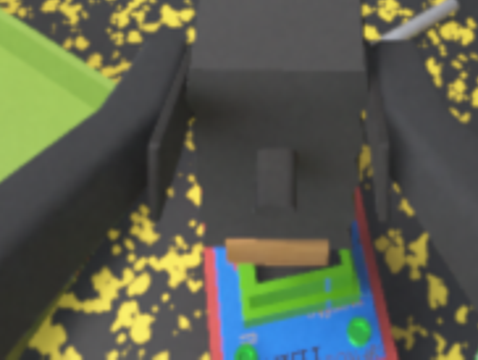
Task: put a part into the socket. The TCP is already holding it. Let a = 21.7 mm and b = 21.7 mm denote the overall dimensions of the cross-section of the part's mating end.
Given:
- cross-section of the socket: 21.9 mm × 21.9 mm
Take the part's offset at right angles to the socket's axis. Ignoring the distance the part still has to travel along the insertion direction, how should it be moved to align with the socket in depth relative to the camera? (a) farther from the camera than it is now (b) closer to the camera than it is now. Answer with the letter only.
a

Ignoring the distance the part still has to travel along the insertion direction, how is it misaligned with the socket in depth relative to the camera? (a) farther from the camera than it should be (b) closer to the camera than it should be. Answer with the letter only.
b

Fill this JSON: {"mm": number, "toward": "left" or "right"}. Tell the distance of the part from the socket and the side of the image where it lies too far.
{"mm": 3, "toward": "left"}

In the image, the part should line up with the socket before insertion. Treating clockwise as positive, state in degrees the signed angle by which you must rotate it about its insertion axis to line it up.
-11°

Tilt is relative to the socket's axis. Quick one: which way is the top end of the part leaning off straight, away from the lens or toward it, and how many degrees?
Away from the lens, 4°

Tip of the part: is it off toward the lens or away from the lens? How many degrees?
Toward the lens, 4°

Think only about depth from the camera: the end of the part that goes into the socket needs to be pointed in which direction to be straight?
Away from the camera
